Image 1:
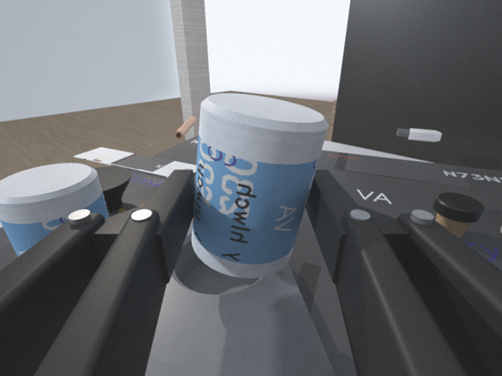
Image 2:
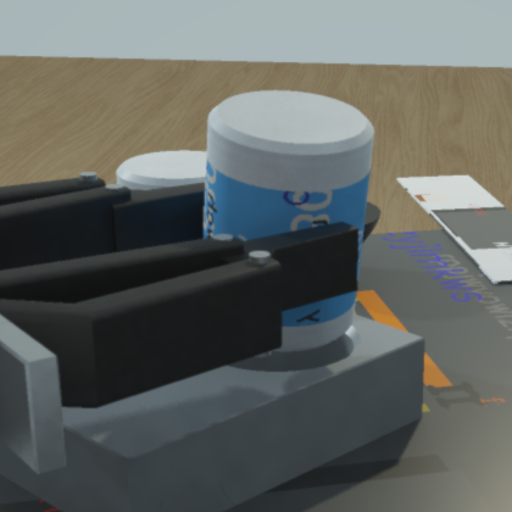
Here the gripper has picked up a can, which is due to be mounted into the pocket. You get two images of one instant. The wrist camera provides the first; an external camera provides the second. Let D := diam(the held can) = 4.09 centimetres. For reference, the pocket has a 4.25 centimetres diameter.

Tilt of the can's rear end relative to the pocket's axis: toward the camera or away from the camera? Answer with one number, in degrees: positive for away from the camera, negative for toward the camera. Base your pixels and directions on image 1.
-2

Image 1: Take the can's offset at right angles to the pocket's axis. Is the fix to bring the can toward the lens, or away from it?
Away from the lens, 7.7 mm.

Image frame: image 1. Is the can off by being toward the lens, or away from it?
Toward the lens, 7.7 mm.

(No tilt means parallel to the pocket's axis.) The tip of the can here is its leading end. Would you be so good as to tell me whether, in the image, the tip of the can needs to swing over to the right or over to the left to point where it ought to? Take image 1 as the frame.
It needs to swing 9° over to the right.

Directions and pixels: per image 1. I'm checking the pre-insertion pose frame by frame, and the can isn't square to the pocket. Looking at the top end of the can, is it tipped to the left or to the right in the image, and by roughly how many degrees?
To the right, about 9°

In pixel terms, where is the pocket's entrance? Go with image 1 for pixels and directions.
x=221, y=254

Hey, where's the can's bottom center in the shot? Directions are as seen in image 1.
x=241, y=244

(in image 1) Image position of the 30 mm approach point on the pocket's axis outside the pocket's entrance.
x=217, y=196

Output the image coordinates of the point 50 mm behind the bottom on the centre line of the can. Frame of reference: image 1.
x=262, y=125

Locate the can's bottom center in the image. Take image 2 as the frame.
x=277, y=316

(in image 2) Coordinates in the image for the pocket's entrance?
x=278, y=339

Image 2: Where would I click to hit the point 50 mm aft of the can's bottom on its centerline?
x=290, y=140

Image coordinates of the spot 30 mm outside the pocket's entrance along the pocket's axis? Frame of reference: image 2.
x=277, y=236

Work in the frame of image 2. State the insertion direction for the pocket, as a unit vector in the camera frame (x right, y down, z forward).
[-0.01, 0.92, 0.39]

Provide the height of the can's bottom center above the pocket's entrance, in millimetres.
11.2 mm

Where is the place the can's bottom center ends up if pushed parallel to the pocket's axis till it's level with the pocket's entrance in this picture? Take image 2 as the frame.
x=277, y=355

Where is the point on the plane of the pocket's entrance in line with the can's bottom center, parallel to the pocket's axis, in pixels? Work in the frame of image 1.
x=242, y=264
